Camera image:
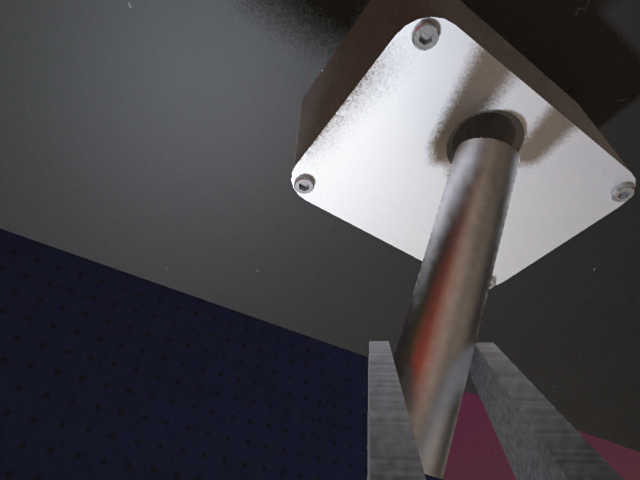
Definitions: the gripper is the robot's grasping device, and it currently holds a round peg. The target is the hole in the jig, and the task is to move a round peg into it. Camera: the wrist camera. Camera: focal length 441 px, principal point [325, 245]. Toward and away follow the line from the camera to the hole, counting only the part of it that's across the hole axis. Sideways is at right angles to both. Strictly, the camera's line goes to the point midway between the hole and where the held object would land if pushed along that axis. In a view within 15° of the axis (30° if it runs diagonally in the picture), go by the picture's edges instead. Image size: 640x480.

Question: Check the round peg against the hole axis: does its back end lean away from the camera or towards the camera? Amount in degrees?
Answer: 11.2° away
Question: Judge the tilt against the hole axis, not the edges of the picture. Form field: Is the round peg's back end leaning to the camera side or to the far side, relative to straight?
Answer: The back end leans 11.2° to the far side.
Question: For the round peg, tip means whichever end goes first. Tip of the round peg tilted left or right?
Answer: Right
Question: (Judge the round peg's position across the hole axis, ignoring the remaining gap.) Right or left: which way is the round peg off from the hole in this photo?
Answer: It's off to the left.
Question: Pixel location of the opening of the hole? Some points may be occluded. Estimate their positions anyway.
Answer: [484, 143]
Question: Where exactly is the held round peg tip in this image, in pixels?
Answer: [486, 157]
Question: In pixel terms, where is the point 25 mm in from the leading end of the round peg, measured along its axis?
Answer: [464, 238]
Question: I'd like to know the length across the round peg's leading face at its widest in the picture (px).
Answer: 65
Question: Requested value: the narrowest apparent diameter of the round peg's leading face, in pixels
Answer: 36
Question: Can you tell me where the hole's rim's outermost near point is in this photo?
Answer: [474, 120]
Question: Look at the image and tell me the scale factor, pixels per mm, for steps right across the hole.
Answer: 3.9
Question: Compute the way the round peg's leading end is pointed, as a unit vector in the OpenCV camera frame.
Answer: [0.34, -0.89, 0.31]
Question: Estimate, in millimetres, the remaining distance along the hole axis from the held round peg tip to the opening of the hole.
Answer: 6 mm
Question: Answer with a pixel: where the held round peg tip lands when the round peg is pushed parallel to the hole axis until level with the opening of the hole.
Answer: [482, 145]
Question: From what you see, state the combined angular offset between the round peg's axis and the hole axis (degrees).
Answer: 30.7
